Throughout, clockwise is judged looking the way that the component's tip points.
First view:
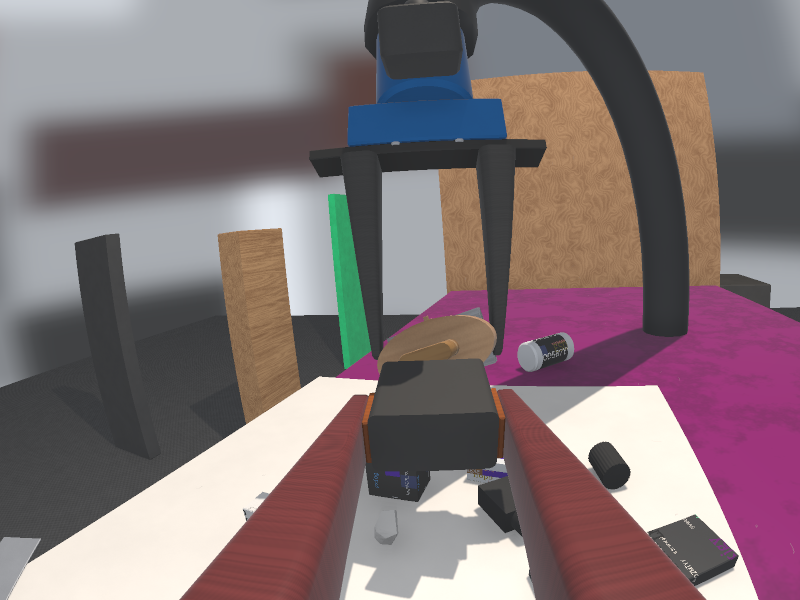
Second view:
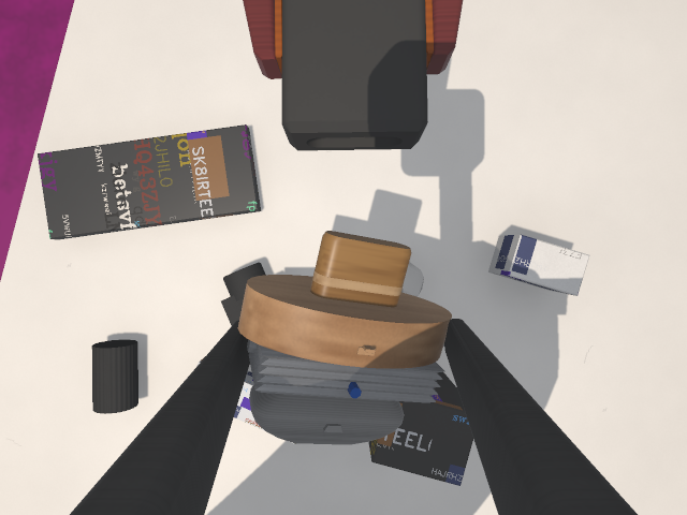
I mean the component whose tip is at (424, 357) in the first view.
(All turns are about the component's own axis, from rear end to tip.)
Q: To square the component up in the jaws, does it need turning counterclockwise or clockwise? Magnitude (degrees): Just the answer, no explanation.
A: 17° counterclockwise
